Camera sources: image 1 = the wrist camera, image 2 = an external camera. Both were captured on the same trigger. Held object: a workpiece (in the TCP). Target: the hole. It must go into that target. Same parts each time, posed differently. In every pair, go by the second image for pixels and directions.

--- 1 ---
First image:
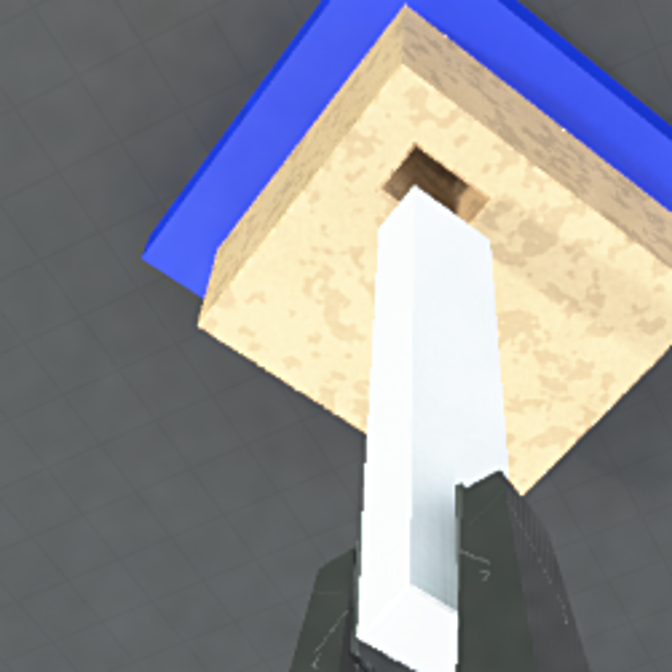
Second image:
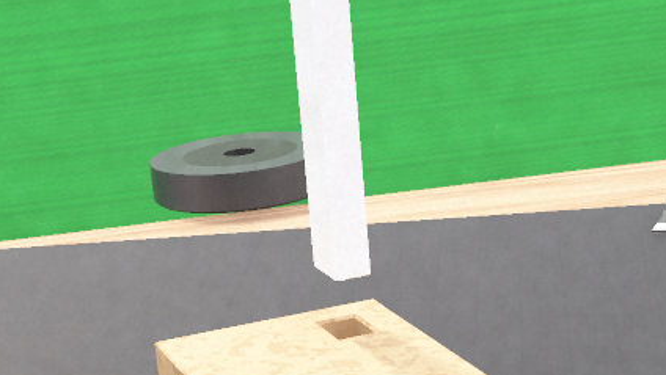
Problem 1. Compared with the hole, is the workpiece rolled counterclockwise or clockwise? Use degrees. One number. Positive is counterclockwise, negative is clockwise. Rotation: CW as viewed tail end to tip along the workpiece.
0
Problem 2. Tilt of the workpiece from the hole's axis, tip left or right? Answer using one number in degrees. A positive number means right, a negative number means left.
0
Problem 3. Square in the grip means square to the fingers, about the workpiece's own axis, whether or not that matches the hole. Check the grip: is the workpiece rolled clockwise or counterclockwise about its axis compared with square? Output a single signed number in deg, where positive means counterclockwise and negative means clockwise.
19
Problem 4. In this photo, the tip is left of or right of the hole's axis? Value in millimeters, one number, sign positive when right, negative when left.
0.0
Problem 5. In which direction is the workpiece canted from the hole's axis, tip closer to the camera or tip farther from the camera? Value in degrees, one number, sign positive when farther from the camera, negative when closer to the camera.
0
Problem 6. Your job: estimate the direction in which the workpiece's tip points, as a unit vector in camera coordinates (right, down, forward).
[0.11, 0.94, 0.33]

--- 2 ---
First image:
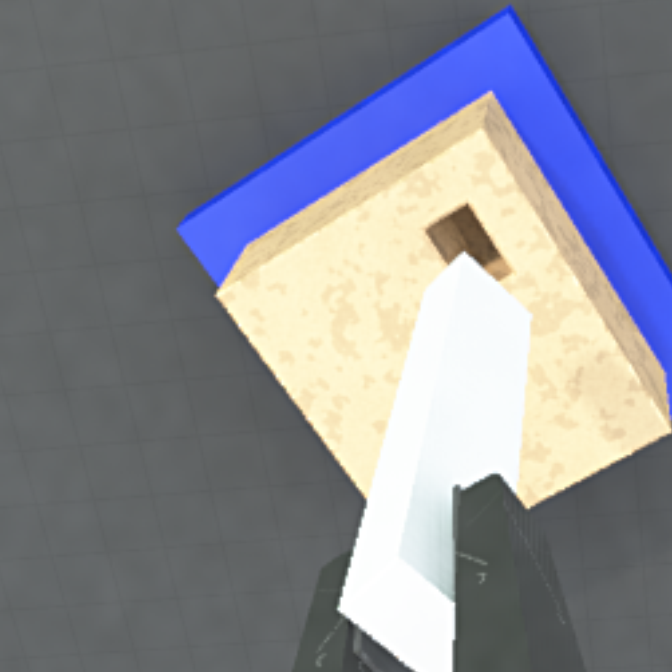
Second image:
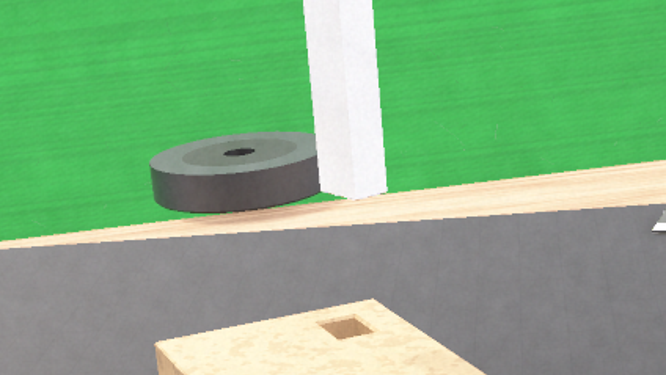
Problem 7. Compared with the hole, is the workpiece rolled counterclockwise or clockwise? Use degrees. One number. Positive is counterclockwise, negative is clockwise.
14
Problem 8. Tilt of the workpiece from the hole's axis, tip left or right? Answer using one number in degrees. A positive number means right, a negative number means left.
0
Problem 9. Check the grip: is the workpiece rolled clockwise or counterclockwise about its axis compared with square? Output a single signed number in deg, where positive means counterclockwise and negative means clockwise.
14
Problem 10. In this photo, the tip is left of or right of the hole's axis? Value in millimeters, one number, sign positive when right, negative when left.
3.1
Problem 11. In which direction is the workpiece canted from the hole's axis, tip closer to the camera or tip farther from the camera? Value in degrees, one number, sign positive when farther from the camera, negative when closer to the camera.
0
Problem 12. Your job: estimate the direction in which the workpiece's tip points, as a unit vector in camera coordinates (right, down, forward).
[0.12, 0.94, 0.33]

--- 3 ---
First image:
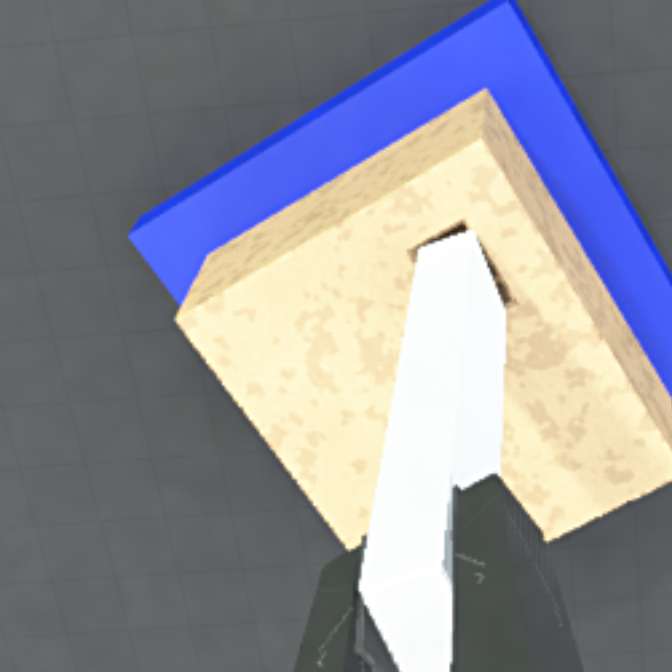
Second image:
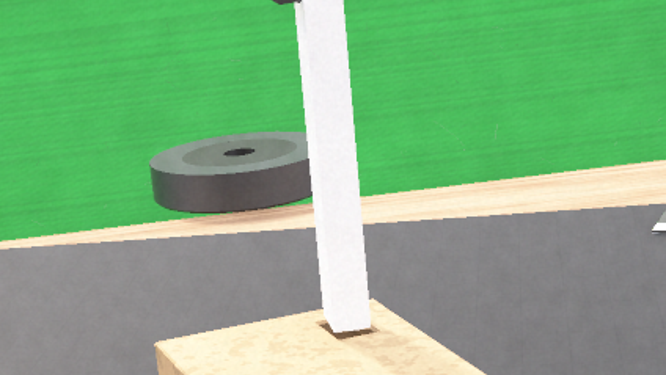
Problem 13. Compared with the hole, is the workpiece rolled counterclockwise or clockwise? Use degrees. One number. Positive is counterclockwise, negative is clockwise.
-11
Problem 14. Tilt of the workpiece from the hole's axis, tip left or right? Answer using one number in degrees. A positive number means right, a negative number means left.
0
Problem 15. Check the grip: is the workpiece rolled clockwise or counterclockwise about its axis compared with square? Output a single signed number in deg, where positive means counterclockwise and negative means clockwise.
-12
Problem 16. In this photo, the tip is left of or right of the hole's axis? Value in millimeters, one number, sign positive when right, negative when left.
0.1
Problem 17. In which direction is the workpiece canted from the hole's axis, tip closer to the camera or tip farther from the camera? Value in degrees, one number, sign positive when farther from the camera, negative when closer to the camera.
0
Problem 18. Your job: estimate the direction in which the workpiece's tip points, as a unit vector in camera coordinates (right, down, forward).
[0.12, 0.94, 0.33]

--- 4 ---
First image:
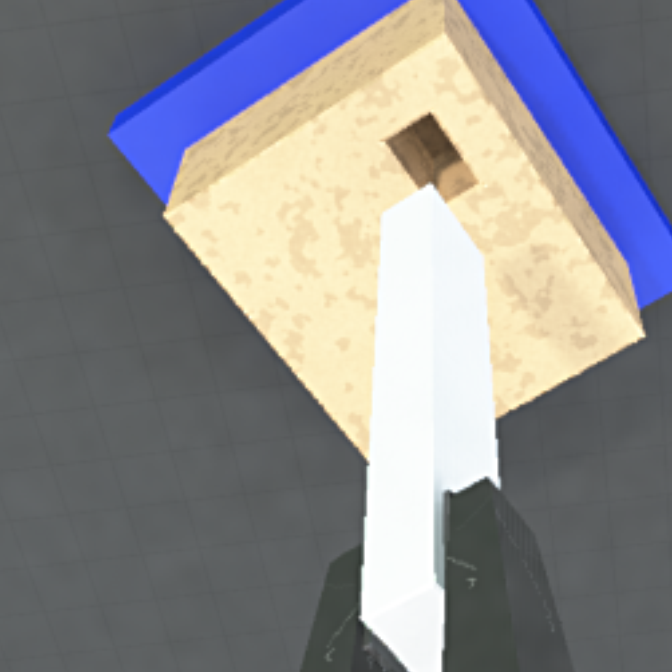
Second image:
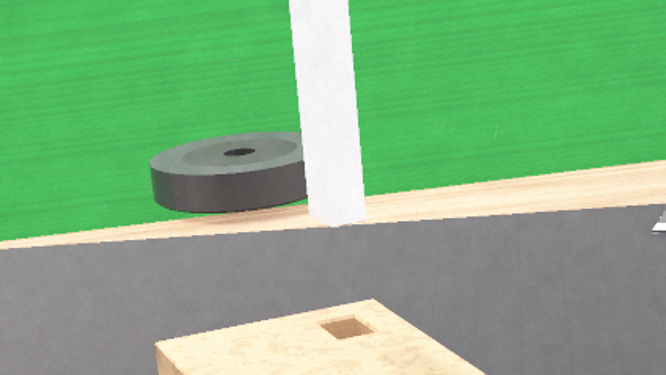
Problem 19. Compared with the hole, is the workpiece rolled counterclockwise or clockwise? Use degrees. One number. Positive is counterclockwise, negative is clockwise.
0
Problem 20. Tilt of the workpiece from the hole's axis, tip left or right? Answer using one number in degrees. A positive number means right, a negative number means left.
0
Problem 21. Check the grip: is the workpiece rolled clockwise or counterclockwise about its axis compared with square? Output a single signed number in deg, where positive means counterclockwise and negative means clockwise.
0
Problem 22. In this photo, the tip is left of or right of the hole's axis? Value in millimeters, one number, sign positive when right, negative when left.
0.0
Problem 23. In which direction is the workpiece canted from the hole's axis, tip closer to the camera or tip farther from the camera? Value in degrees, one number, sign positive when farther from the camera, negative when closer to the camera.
0
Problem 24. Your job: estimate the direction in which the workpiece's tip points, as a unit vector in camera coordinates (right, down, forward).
[0.12, 0.94, 0.33]
